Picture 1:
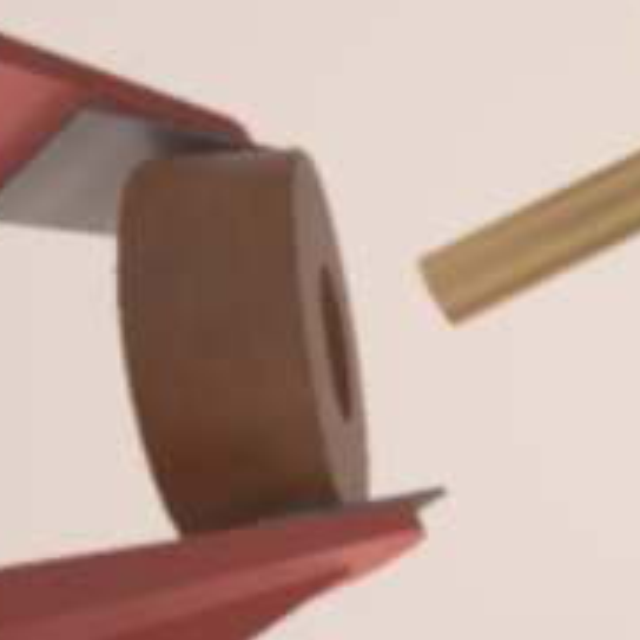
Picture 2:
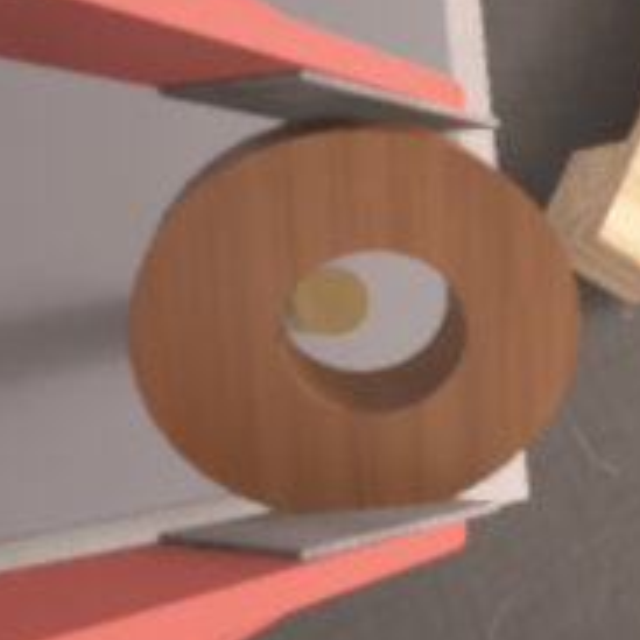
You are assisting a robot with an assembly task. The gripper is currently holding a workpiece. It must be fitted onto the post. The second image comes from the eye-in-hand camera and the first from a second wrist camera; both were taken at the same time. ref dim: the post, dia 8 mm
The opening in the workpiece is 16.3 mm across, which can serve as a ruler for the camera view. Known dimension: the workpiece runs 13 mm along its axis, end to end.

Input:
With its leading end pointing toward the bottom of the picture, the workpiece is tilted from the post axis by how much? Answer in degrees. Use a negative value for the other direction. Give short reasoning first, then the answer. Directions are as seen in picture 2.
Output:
Leading end at (365, 298)
10 mm back along its center line: (373, 324)
If it were straight, that would be at (401, 296)
The difference has a component of 26.6 px toward the bottom of the picture
At about 10.09 px/mm, that's 26.6 / 10.09 = 2.6 mm
Its back end leans asin(2.6 / 10) = 15° that way, so its leading end points toward the top of the picture
Answer: -15
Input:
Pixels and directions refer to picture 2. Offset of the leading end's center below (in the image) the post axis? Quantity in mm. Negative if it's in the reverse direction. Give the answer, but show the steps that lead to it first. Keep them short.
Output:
Leading end at (365, 298), post at (333, 300)
Gap along the axis ≈ 11.1 mm
Pushed straight on, it lands at (329, 299)
Its miss has a component of 1.9 px toward the top of the picture
Scale that way ≈ 8.71 px/mm
Offset = 1.9 / 8.71 = 0.2 mm
Answer: -0.2
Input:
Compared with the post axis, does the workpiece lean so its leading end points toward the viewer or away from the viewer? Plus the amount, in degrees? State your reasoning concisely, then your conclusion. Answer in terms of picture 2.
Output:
Leading end at (365, 298)
10 mm back along its center line: (373, 324)
If it were straight, that would be at (401, 296)
The difference has a component of 26.5 px toward the viewer
At about 10.47 px/mm, that's 26.5 / 10.47 = 2.5 mm
Its back end leans asin(2.5 / 10) = 14° that way, so its leading end points away from the viewer
Answer: Away, 14°
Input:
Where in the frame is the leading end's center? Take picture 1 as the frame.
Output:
(336, 343)
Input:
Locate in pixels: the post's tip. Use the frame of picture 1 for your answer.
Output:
(437, 292)
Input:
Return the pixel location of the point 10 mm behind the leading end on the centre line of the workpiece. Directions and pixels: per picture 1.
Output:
(229, 356)
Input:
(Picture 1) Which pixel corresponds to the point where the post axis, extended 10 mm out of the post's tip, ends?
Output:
(347, 337)
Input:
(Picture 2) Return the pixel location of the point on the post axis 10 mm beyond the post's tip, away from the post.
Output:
(365, 300)
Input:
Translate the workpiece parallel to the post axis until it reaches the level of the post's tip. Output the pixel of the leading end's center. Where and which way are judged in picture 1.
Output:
(436, 293)
